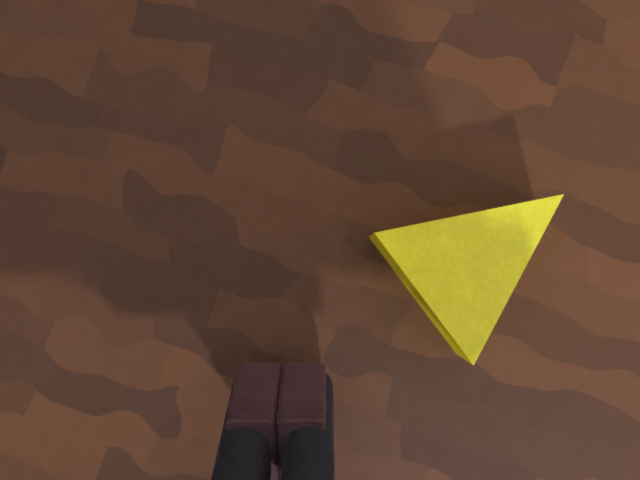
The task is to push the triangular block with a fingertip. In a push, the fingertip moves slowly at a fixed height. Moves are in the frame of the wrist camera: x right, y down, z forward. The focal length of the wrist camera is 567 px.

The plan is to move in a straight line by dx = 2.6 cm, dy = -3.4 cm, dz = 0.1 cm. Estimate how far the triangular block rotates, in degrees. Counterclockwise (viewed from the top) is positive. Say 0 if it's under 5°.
-36

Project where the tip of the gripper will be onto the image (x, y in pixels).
(409, 233)

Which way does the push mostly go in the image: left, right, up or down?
up

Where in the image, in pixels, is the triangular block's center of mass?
(461, 263)

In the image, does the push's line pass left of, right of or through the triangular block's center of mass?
Left of it
